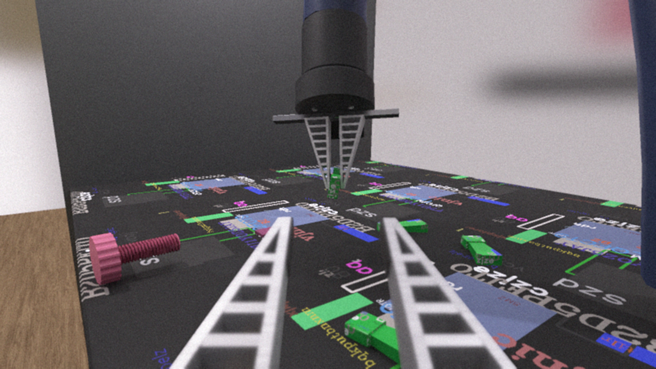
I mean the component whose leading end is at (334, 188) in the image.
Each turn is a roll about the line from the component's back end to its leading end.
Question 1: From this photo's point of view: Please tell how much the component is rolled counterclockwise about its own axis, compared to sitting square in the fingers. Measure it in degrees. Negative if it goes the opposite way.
-12
